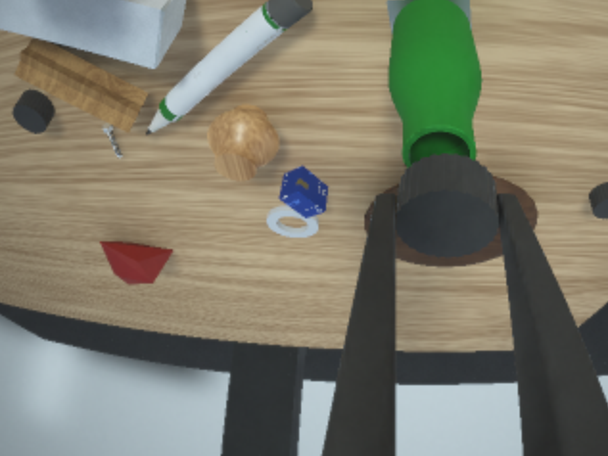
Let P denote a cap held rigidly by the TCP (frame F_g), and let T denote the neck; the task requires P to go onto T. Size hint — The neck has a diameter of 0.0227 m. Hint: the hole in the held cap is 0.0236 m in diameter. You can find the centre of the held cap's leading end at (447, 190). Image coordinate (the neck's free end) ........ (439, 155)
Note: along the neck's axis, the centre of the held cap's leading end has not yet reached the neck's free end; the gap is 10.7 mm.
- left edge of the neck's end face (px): (403, 157)
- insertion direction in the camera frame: [0.04, -0.74, 0.67]
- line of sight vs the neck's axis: 41 degrees
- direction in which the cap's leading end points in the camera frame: [0.10, -0.74, 0.67]
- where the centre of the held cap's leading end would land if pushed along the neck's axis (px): (445, 165)
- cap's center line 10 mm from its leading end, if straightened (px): (448, 216)
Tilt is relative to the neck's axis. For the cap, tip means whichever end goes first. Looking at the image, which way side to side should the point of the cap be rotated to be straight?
Left
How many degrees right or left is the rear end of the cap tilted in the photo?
3° left.
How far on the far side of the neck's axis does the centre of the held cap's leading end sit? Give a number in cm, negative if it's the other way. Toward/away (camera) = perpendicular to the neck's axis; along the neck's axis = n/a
+0.4
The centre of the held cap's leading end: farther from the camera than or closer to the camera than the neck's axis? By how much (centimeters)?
farther, 0.4 cm
